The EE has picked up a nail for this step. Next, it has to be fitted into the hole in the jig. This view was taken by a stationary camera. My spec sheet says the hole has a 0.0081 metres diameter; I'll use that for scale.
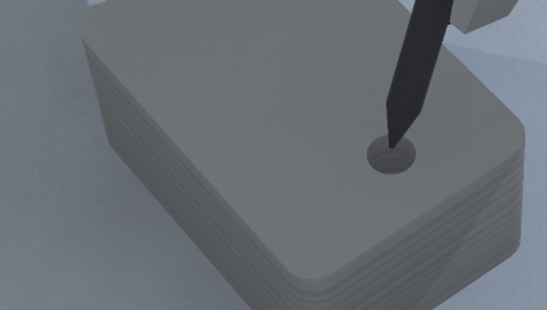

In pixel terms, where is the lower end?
(391,147)
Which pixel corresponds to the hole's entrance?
(391,154)
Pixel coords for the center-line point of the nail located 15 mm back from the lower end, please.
(412,75)
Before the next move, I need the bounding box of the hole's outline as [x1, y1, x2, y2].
[366, 134, 416, 174]
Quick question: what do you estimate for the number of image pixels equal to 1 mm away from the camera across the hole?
4.9
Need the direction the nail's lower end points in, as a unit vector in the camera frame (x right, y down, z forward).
[-0.23, 0.70, 0.68]
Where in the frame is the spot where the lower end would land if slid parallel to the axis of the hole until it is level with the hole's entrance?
(391,154)
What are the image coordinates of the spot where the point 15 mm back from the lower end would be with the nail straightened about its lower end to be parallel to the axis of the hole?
(388,90)
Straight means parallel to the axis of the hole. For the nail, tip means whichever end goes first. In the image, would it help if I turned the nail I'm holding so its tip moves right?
Yes
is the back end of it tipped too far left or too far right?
right
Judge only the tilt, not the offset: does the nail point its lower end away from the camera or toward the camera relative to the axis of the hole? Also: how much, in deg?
13.3 deg toward
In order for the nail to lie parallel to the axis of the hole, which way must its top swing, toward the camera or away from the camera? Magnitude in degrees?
13.3 deg toward
